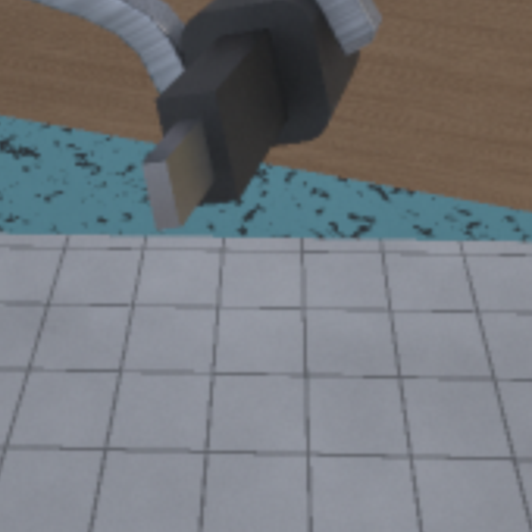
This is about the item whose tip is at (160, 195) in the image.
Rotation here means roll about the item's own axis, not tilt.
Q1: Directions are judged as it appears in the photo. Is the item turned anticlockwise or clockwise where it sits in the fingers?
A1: Clockwise

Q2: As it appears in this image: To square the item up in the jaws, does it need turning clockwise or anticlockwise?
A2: Anticlockwise

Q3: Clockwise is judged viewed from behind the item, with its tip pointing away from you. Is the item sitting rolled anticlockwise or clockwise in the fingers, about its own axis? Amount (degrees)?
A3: 17° anticlockwise
